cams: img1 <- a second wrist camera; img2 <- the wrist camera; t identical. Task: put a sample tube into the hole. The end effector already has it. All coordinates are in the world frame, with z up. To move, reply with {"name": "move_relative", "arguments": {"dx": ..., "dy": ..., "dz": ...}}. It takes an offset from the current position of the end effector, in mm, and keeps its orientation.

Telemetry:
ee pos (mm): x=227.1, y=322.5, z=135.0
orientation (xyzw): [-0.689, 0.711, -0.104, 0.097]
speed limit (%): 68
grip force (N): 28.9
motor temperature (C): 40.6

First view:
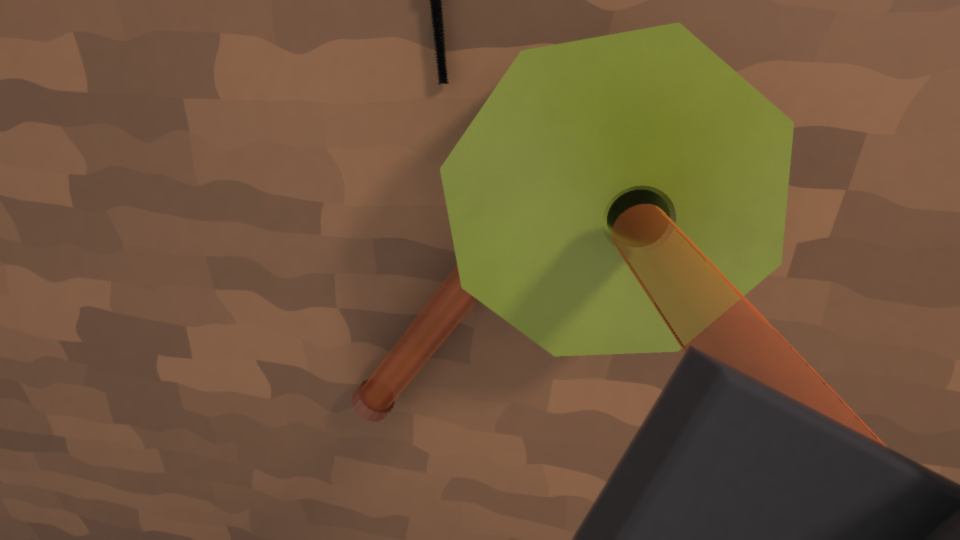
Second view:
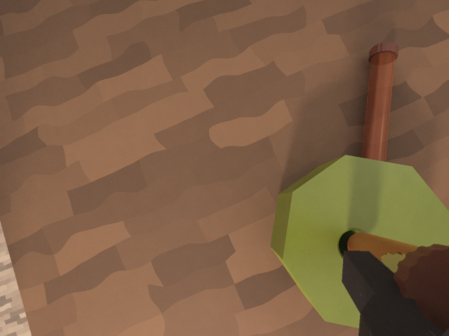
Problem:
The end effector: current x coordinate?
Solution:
227.1

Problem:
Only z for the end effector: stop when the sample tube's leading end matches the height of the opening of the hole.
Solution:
{"name": "move_relative", "arguments": {"dx": 0.0, "dy": 0.0, "dz": -7.7}}
